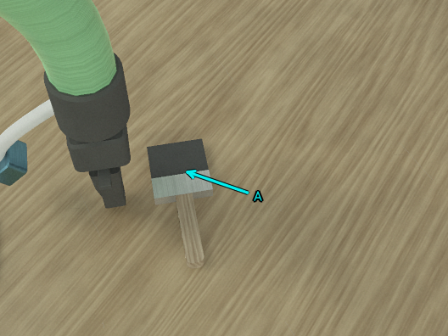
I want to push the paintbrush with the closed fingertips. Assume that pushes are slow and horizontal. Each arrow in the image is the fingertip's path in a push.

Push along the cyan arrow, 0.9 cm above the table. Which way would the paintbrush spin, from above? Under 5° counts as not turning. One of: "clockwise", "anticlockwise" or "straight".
anticlockwise

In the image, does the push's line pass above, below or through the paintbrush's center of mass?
Above it

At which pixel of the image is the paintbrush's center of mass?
(182, 188)

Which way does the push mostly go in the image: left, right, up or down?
left

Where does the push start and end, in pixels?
From (247, 192) to (187, 172)
